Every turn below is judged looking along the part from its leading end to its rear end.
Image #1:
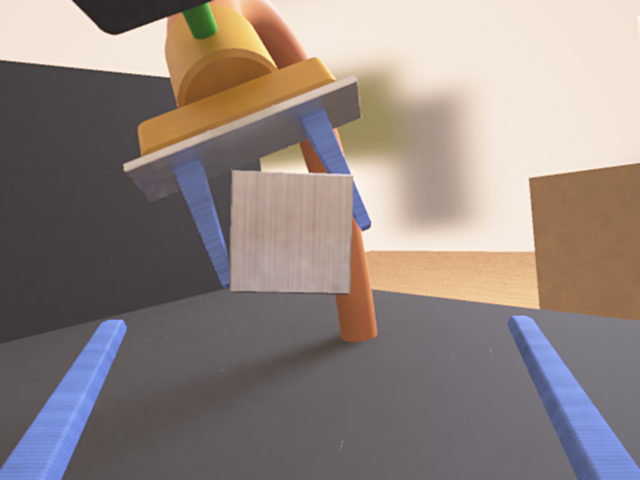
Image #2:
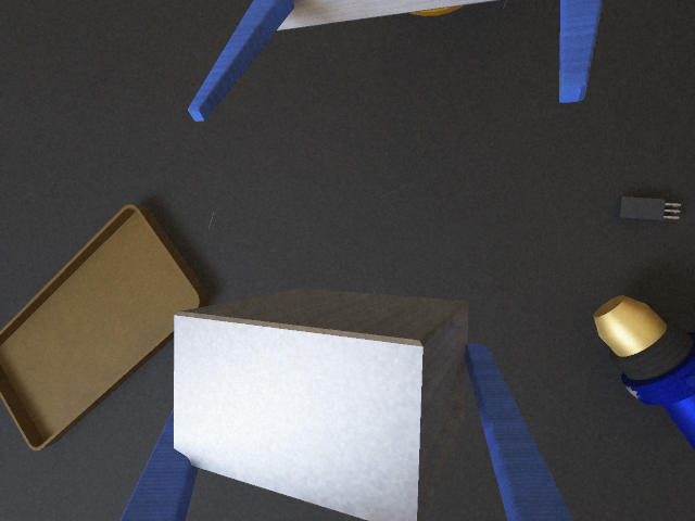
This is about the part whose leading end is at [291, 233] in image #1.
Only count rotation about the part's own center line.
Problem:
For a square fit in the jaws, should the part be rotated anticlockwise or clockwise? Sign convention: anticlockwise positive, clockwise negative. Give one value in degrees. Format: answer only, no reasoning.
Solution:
24
